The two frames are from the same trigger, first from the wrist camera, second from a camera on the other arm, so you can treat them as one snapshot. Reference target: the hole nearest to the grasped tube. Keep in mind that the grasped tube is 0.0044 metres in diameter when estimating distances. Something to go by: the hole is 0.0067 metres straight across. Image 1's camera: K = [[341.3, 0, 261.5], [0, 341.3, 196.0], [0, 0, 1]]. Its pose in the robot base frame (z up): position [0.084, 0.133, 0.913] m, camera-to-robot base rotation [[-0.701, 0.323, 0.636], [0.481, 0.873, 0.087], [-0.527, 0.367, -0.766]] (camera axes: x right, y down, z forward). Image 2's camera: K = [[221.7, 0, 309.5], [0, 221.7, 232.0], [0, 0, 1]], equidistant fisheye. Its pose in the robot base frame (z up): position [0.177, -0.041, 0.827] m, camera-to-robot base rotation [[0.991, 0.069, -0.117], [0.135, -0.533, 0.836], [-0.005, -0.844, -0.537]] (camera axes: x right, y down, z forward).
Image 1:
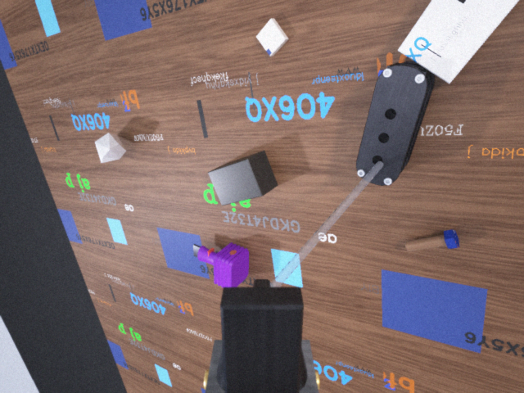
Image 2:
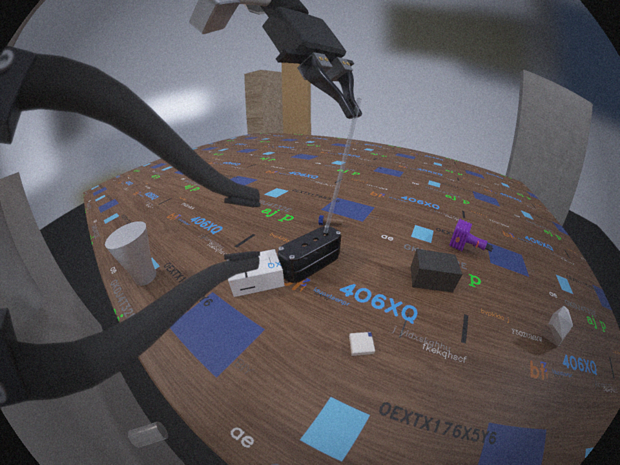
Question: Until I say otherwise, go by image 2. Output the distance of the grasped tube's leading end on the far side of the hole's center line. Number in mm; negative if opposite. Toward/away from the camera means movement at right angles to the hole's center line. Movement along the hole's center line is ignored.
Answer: +3.1
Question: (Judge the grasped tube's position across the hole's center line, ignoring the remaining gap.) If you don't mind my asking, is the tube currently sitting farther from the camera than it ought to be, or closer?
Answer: farther
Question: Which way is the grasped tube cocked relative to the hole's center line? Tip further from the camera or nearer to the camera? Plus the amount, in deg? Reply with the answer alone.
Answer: 5° nearer
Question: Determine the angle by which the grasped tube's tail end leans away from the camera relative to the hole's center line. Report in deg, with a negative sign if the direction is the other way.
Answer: +5
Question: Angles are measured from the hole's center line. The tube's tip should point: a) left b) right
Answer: b
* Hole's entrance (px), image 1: (377, 160)
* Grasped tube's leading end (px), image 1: (380, 164)
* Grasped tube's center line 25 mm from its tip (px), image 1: (364, 182)
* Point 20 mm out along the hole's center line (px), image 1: (368, 169)
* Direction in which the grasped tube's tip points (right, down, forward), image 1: [0.60, -0.51, 0.62]
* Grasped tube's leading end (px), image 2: (325, 232)
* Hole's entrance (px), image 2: (325, 234)
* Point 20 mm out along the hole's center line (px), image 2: (326, 218)
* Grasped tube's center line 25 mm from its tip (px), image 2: (330, 212)
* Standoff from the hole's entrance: 0.6 mm
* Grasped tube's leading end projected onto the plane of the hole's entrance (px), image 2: (325, 232)
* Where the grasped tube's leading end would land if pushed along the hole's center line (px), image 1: (380, 163)
